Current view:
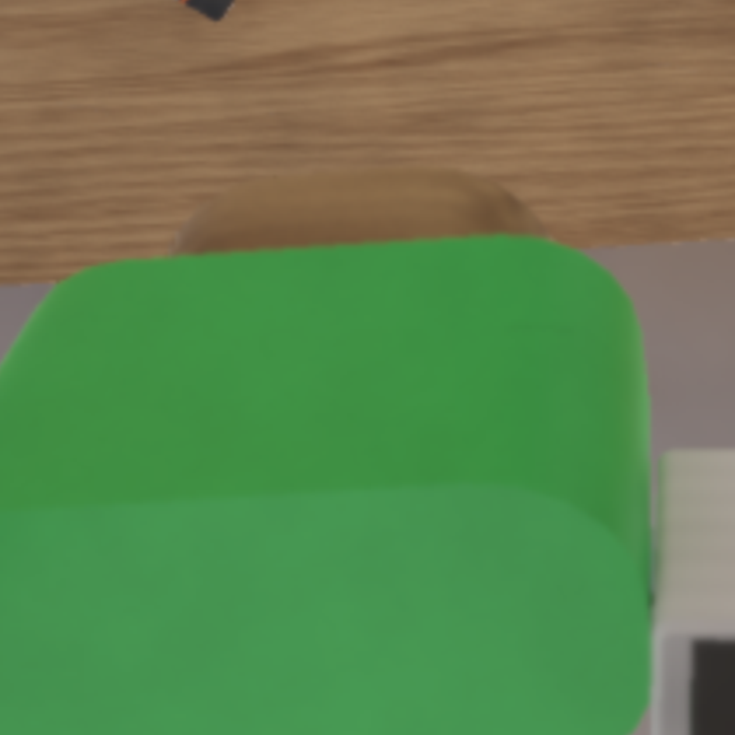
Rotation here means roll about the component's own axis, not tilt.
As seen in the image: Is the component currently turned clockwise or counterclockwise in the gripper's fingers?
Counterclockwise
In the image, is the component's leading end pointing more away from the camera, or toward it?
Away
